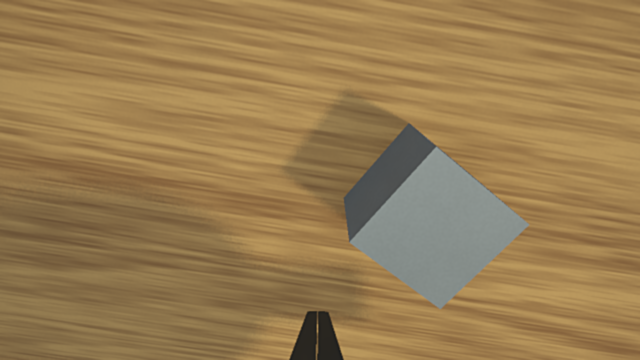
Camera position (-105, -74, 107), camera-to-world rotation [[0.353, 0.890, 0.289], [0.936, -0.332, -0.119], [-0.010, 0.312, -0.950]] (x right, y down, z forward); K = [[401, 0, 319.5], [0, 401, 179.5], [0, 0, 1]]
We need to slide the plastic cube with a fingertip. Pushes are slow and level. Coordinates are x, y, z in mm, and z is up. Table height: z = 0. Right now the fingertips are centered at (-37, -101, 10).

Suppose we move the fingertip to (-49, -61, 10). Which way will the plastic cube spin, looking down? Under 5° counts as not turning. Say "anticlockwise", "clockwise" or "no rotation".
anticlockwise
